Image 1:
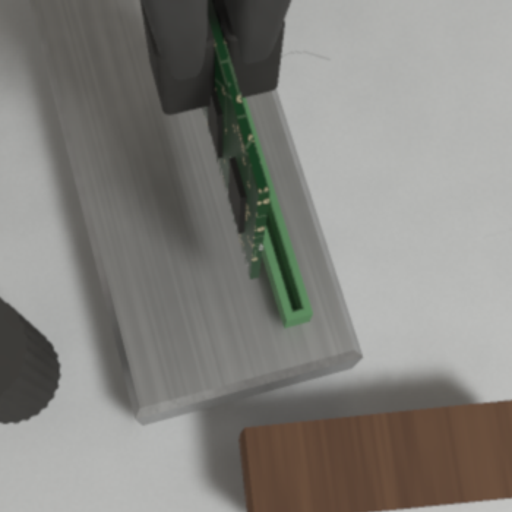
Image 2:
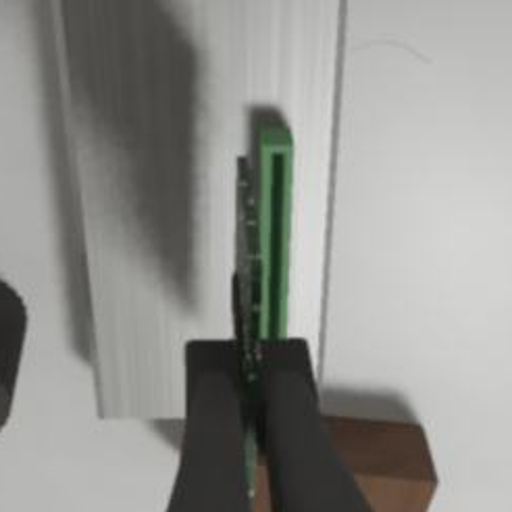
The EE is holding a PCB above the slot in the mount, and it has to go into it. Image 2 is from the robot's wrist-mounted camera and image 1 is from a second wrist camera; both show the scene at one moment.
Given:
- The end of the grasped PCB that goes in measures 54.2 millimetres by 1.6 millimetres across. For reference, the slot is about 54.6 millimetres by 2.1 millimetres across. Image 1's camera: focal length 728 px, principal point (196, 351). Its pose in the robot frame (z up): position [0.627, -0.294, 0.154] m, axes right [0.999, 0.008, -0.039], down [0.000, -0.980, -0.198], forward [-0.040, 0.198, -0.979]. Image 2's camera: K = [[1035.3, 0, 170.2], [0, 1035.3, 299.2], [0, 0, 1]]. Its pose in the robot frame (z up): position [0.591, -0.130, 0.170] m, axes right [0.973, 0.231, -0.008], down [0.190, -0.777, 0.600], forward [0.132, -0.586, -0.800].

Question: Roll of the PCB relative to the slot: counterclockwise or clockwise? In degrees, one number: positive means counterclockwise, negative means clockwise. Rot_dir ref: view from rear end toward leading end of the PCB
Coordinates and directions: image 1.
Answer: -1
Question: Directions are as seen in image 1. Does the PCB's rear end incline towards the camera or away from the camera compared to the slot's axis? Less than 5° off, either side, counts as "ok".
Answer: ok
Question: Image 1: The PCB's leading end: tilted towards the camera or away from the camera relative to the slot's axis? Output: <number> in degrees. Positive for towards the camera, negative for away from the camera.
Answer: 3
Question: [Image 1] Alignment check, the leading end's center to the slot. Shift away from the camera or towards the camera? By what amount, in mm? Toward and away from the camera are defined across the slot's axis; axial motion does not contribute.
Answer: Towards, 2.3 mm
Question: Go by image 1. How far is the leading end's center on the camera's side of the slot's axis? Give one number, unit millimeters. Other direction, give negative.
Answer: -2.3
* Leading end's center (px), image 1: (216, 144)
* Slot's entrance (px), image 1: (257, 179)
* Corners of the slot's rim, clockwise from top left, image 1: (215, 60), (225, 58), (302, 306), (292, 309)
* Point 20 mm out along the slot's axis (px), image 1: (262, 128)
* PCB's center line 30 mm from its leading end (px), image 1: (214, 34)
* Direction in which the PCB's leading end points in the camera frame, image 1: [0.04, 0.25, 0.97]
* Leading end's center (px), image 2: (237, 301)
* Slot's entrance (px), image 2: (274, 288)
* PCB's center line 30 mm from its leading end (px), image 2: (250, 417)
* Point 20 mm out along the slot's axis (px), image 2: (283, 361)
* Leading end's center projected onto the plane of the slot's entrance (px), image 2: (235, 269)
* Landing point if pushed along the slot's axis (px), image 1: (216, 167)
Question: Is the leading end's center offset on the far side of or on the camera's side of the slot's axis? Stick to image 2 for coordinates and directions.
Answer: Camera's side
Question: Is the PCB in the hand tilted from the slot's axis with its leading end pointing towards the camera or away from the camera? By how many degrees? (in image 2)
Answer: Away, 3°
